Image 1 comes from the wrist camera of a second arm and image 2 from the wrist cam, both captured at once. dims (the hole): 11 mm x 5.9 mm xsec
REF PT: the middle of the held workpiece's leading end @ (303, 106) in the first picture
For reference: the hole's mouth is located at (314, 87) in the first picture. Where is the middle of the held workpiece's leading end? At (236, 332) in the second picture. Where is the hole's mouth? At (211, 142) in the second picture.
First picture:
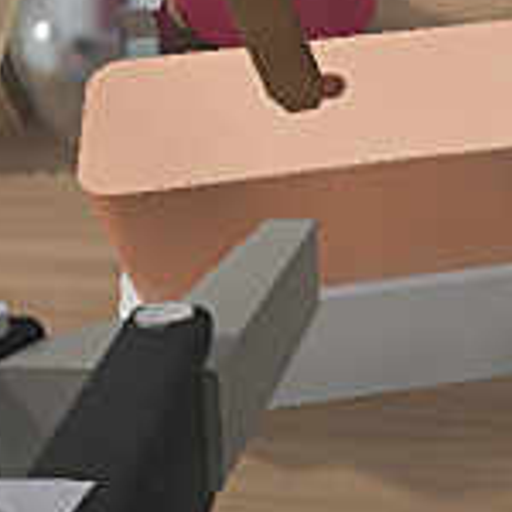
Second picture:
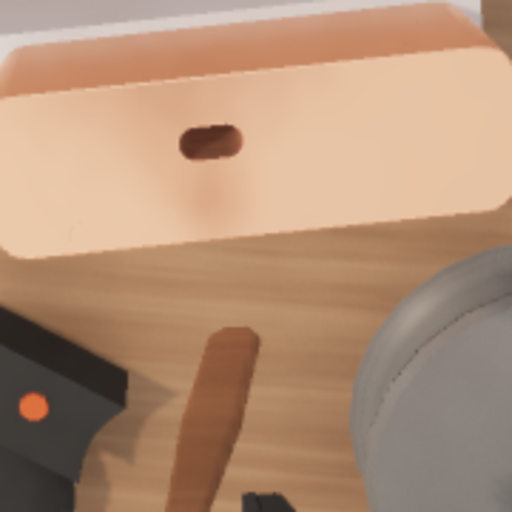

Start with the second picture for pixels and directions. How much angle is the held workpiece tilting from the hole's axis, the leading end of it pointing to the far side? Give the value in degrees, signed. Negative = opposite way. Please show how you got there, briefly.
If it were straight, the held workpiece would be seen about 26° from end-on
It's seen about 21° from end-on
Its back end leans 26 - 21 = 5° to the near side, so its leading end points to the far side
=> +5

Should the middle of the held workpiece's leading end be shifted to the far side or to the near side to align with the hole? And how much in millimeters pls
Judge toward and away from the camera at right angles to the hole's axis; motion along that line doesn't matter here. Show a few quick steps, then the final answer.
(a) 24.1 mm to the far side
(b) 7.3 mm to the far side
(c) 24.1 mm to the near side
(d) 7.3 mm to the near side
The second picture: leading end at (236, 332), hole at (211, 142)
The first picture: leading end at (303, 106), hole at (314, 87)
Let g be the gap along the axis, d the offset away from the second picture's camera, and s the offset to the right in the second picture
s ≈ -0.1 mm
In the second picture it looks 30.2 mm out along the axis: 0.31 g + 0.95 d = 30.2
In the first picture it looks -2.4 mm out along the axis: 0.66 g - 0.75 d - 0.06 s = -2.4
Solving: g = 23.7 mm, d = 24.1 mm
=> c

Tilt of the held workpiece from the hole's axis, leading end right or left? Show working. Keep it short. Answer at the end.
Leading end at (236, 332)
50 mm back along its center line: (197, 475)
If it were straight, that would be at (260, 506)
The difference has a component of 58.5 px left
At about 8.08 px/mm, that's 58.5 / 8.08 = 7.2 mm
Its back end leans asin(7.2 / 50) = 8° that way, so its leading end points right
=> right

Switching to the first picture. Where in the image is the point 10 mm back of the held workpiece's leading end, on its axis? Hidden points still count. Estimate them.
(282, 57)

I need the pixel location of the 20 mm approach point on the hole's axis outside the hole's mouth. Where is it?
(297, 6)

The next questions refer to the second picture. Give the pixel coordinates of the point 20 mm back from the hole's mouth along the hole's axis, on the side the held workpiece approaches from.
(216, 182)

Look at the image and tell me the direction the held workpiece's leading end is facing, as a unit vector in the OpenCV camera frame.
[0.14, -0.24, 0.96]

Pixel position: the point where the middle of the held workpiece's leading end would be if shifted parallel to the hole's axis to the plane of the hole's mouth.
(228, 273)

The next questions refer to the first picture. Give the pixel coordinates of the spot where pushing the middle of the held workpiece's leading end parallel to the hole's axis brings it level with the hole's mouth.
(325, 200)

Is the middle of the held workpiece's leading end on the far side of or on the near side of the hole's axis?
near side
